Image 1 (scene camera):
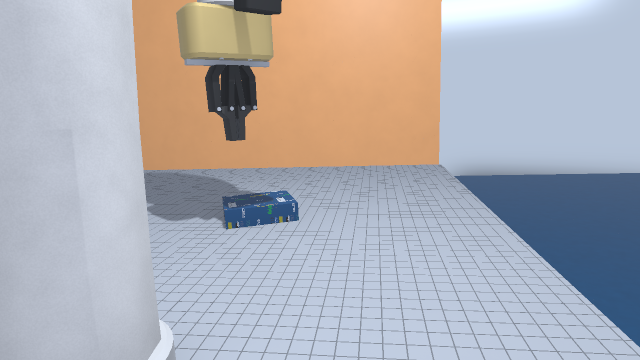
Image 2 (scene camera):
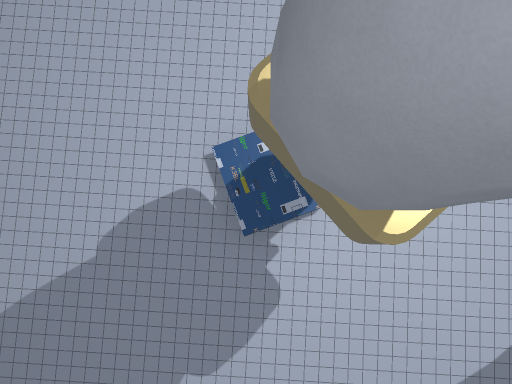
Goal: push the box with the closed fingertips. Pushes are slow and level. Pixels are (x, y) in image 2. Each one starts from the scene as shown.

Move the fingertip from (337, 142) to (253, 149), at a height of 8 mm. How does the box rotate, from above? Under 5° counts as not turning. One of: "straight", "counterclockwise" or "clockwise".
counterclockwise

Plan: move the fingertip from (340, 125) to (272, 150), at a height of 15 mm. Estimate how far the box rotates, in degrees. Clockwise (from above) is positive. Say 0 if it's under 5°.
-23

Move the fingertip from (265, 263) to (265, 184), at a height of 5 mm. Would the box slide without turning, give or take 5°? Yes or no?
Yes

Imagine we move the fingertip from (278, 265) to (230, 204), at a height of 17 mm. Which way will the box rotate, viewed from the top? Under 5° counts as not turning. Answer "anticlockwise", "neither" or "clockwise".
clockwise

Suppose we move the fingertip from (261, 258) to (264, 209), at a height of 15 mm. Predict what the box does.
It slides along with almost no turn.
